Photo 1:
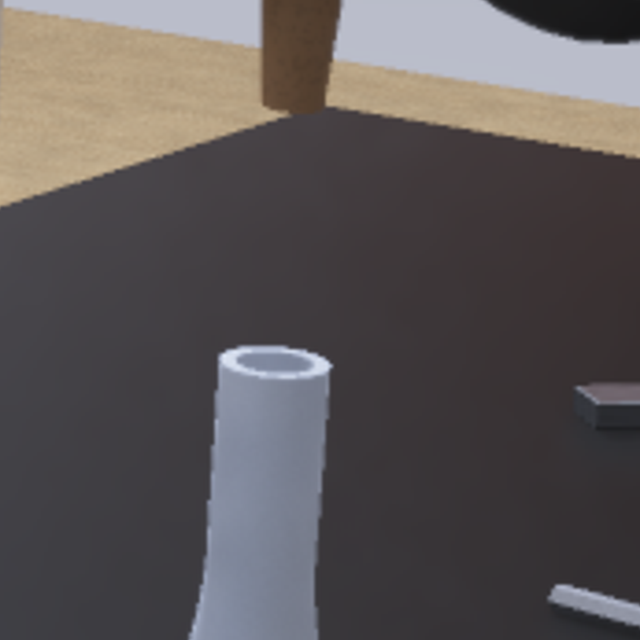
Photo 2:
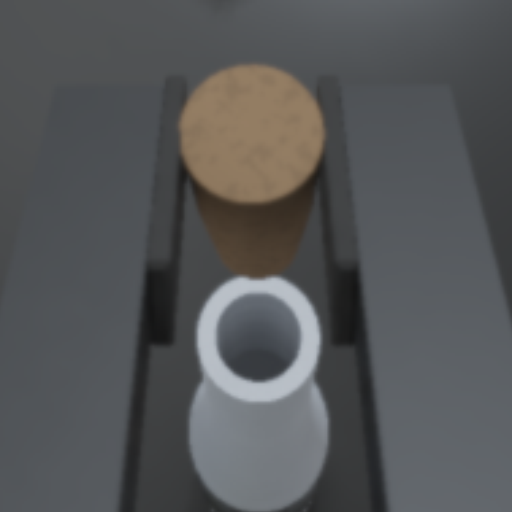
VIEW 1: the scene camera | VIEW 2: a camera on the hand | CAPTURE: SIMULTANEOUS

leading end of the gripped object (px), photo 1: (292, 105)
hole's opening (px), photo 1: (275, 362)
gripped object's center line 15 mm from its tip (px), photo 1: (300, 11)
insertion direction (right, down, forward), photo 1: [-0.06, 0.96, 0.26]
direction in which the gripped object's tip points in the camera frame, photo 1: [-0.07, 0.95, 0.31]
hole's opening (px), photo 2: (258, 336)
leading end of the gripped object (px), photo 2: (257, 236)
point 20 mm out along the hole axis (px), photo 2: (258, 294)
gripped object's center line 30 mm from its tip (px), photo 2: (251, 140)
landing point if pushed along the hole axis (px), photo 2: (257, 335)
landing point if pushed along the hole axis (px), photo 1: (274, 362)
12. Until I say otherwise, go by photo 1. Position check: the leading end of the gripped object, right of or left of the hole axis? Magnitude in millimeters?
left, 0.1 mm
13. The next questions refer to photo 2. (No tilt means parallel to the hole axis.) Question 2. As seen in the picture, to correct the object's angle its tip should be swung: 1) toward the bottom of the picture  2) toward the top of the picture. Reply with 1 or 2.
1
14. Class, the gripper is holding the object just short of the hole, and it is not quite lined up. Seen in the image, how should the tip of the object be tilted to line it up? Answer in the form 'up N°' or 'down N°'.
down 3°
